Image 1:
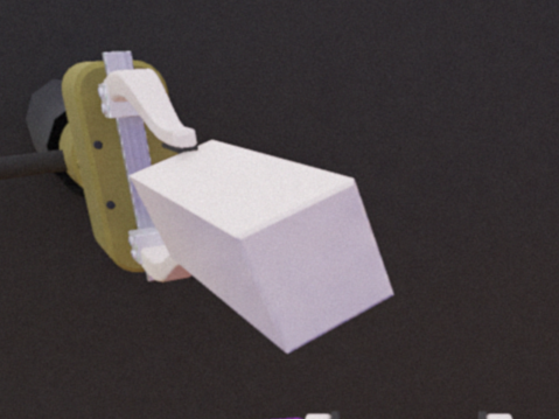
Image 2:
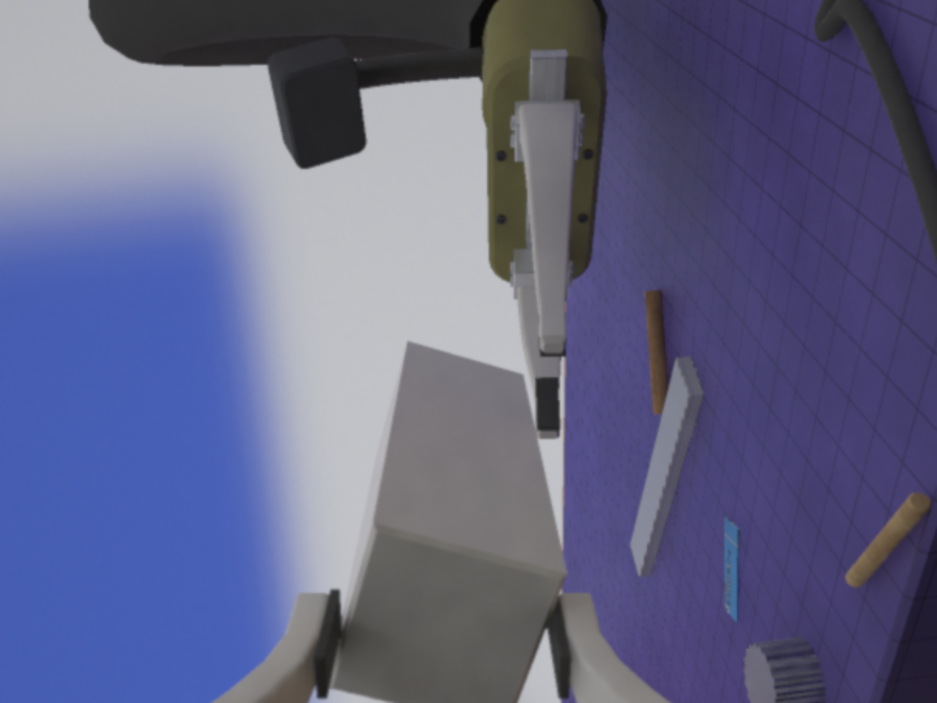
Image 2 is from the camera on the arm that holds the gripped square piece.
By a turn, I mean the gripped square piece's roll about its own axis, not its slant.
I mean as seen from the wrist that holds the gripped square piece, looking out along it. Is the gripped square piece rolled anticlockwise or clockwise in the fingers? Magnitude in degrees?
Clockwise, 16°
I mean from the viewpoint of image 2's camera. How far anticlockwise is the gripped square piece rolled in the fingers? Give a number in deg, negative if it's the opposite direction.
-16
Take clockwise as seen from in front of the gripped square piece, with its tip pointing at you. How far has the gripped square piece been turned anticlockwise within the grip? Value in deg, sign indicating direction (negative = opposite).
16
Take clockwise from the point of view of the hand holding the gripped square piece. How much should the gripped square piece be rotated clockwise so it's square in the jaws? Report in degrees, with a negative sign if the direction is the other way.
-16
